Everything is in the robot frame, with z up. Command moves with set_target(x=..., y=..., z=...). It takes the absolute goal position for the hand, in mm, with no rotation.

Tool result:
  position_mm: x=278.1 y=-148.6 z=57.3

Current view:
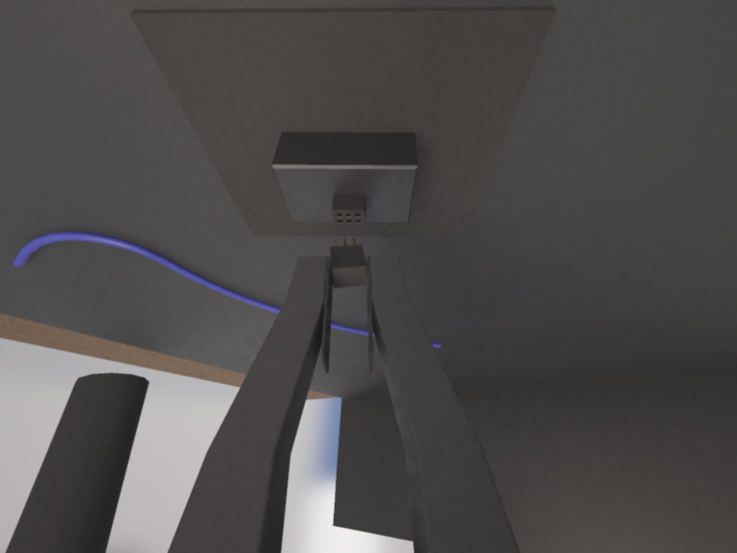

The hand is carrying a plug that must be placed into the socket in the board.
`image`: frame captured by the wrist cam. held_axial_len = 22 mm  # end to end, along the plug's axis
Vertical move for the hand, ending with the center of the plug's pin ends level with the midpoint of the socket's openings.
set_target(x=278.1, y=-148.6, z=49.4)
